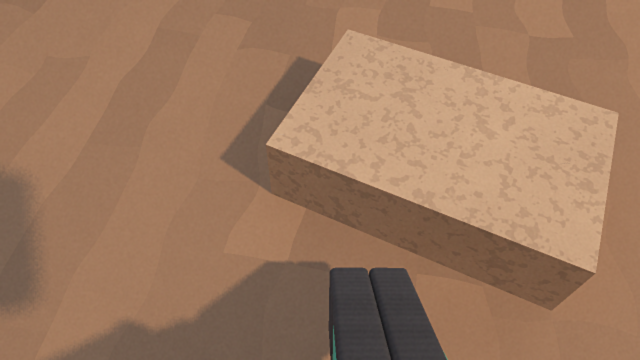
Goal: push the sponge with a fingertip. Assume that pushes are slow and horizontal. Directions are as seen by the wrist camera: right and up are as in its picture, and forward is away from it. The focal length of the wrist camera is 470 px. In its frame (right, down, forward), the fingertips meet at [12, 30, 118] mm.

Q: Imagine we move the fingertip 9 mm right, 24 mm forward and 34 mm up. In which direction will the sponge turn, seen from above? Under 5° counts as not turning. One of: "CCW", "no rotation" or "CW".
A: CW

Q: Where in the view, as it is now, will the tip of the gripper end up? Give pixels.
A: [387, 167]

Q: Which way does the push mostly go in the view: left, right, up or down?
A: up
